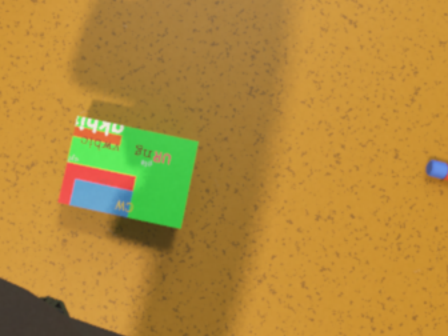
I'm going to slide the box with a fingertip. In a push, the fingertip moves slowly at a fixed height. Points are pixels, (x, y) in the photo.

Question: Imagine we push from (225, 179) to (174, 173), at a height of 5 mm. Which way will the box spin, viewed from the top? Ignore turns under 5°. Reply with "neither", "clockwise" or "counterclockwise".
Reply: neither
